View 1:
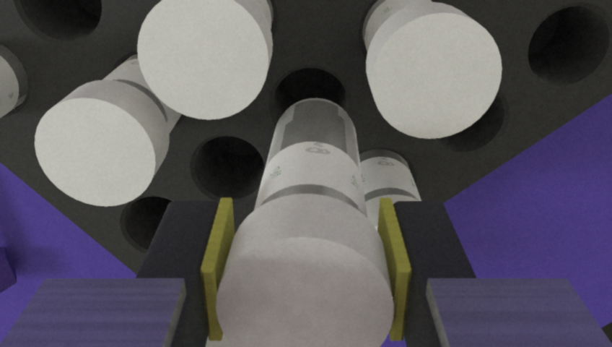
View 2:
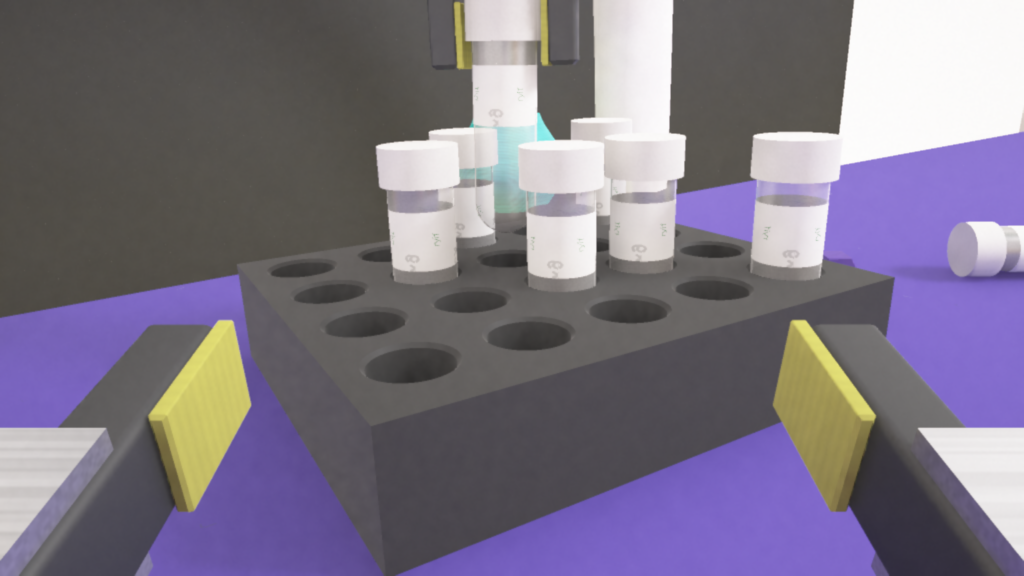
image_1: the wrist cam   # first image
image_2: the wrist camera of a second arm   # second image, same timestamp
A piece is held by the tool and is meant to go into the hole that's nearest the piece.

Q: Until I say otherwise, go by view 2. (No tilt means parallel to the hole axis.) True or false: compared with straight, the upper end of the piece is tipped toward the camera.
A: True
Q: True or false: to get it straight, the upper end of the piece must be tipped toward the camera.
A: False
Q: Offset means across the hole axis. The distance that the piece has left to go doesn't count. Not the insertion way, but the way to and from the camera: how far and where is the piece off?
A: 2.9 mm too far from the camera
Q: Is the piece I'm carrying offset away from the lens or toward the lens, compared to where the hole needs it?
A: It's offset away from the lens.
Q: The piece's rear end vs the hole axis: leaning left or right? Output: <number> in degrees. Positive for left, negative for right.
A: -1
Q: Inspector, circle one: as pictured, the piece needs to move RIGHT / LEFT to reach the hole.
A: Right
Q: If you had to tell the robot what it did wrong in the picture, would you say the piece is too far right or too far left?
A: I'd say it's too far left.
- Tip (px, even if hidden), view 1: [316, 125]
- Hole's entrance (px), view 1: [310, 106]
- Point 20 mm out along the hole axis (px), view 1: [310, 129]
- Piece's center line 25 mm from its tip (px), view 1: [313, 158]
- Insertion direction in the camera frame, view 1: [0.01, -0.46, 0.89]
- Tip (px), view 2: [506, 231]
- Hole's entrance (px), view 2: [510, 258]
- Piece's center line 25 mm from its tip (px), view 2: [505, 169]
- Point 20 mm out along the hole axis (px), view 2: [508, 209]
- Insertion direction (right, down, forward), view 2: [0.03, 0.95, 0.30]
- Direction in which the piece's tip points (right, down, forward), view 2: [0.00, 0.94, 0.33]
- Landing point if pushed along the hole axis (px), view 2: [506, 256]
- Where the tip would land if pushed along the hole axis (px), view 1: [315, 113]
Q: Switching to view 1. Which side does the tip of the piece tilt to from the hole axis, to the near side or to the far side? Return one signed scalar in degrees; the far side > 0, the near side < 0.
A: 1
